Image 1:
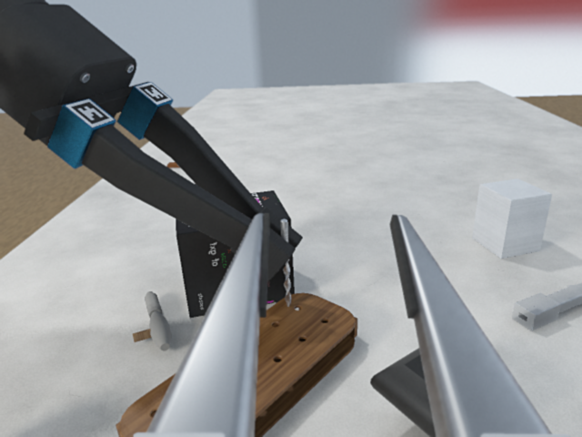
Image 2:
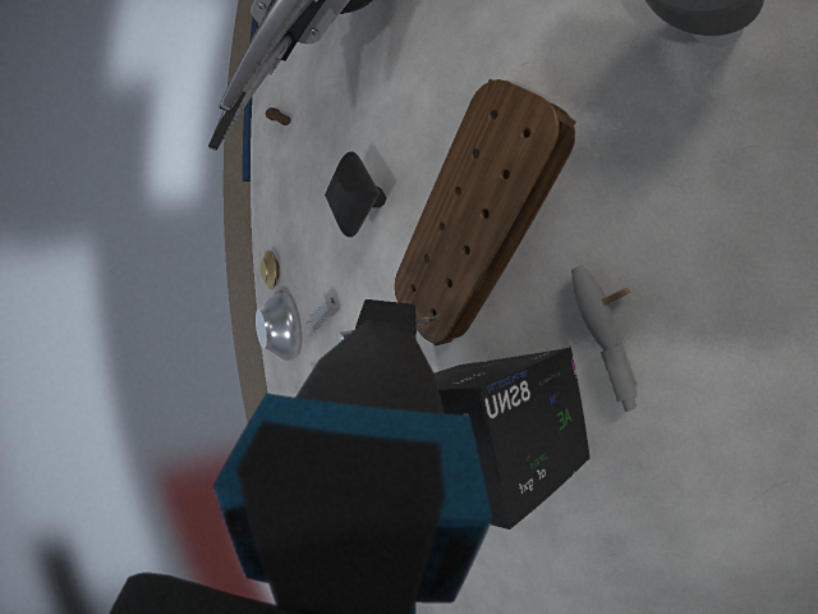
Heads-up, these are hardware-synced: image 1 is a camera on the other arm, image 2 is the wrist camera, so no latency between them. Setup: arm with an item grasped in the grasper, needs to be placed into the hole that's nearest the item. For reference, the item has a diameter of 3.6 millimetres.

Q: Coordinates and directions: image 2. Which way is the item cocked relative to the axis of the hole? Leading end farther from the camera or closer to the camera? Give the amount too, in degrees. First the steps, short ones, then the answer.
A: Leading end at (439, 317)
50 mm back along its center line: (343, 336)
If it were straight, that would be at (343, 336)
The difference has a component of 0.0 px closer to the camera
At about 1.18 px/mm, that's 0.0 / 1.18 = 0.0 mm
Its rear end leans asin(0.0 / 50) = 0° that way
=> 0°

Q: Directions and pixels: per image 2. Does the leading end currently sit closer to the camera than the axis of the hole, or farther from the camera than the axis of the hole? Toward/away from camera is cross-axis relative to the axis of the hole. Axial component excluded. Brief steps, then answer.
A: Image 2: leading end at (439, 317), hole at (433, 313)
Image 1: leading end at (288, 304), hole at (298, 307)
Let g be the gap along the axis, d the offset away from image 2's camera, and s the offset downward in image 2
s ≈ 2.7 mm
In image 2 it looks -2.7 mm out along the axis: 0.75 g + 0.66 d - 0.01 s = -2.7
In image 1 it looks -5.3 mm across the axis (right is positive): 0.99 d - 0.16 s = -5.3
Solving: g = 0.8 mm, d = -4.9 mm
=> Closer
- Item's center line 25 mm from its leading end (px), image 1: (286, 265)
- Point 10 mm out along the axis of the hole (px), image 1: (297, 292)
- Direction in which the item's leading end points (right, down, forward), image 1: [0.04, 0.91, 0.42]
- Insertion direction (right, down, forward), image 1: [0.04, 0.91, 0.42]
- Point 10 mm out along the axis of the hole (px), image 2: (416, 316)
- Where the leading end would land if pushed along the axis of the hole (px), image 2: (440, 317)
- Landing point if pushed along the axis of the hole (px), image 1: (288, 306)

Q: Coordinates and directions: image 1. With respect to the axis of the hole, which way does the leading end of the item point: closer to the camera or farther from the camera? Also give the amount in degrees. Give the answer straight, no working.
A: 0°
